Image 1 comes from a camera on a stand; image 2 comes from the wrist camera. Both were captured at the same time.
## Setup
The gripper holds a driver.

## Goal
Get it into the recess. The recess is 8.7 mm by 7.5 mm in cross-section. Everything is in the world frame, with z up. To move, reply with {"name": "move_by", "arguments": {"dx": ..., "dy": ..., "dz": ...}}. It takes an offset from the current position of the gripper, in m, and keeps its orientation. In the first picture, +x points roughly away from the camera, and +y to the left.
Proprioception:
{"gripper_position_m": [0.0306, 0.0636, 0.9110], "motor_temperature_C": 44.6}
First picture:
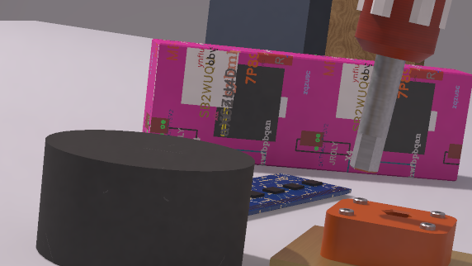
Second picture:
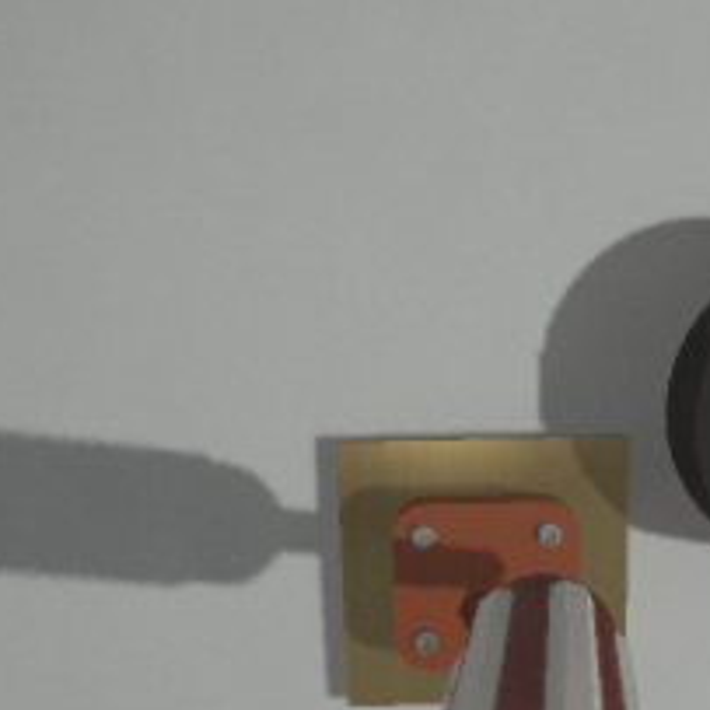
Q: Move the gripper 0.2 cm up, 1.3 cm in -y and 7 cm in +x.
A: {"name": "move_by", "arguments": {"dx": 0.0700, "dy": -0.0130, "dz": 0.0020}}
